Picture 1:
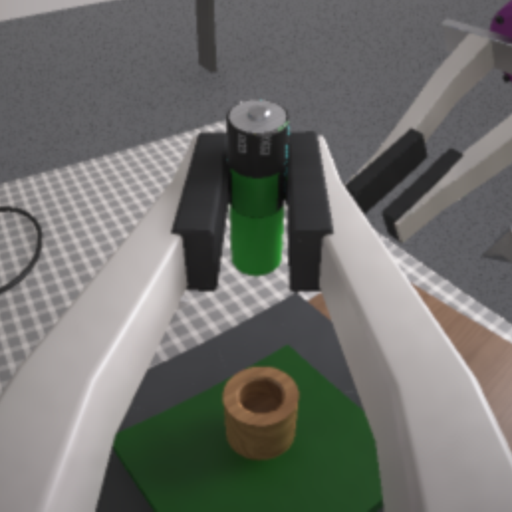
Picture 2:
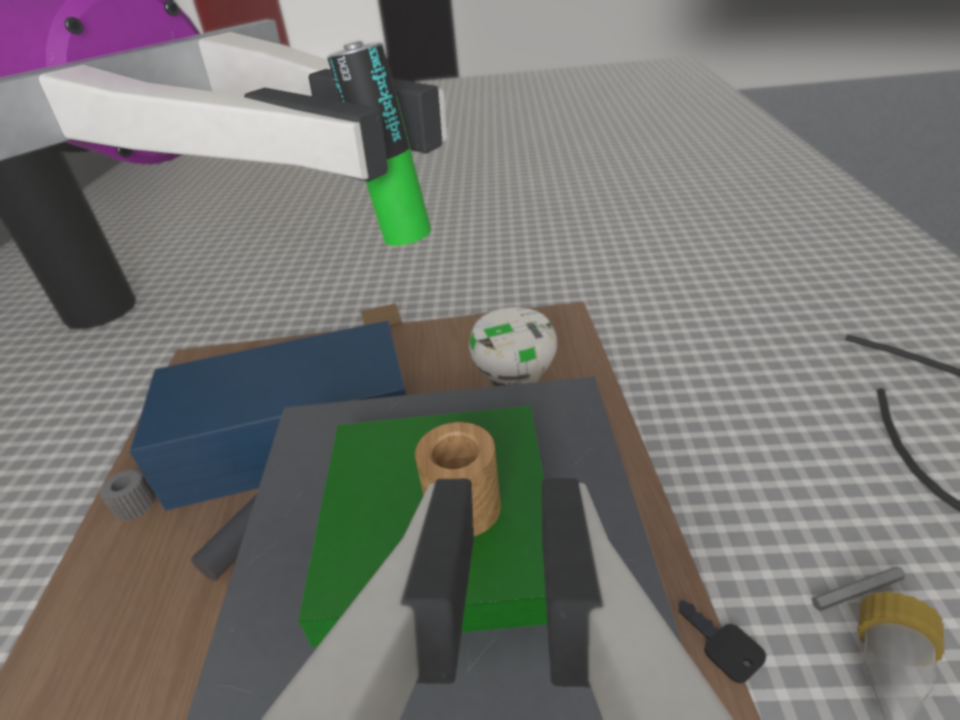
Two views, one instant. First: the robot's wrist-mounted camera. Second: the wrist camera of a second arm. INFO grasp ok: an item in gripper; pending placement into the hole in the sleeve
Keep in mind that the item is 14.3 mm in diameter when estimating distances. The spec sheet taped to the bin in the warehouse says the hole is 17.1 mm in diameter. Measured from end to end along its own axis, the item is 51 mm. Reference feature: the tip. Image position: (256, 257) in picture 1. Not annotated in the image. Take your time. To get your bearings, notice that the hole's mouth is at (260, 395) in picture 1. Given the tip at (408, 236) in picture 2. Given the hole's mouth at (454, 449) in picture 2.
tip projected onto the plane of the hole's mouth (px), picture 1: (257, 407)
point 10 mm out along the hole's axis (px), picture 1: (260, 381)
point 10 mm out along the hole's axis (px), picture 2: (451, 430)
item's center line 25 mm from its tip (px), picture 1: (257, 195)
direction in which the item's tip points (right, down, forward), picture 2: [0.20, 0.82, 0.54]
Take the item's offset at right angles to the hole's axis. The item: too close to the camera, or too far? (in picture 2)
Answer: Too far
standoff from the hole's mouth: 83.6 mm
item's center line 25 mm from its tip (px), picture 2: (383, 150)
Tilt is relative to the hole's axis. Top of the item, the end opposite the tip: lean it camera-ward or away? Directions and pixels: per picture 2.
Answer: Camera-ward
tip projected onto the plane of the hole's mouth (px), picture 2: (443, 441)
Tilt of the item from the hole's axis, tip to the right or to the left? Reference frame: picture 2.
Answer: right
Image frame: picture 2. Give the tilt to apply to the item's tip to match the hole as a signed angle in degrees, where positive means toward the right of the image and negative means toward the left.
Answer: -6°
